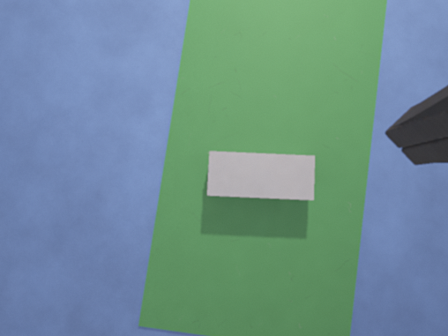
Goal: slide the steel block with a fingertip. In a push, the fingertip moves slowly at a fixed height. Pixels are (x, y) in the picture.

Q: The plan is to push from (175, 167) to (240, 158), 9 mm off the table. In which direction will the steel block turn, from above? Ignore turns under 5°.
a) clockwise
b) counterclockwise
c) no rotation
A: a
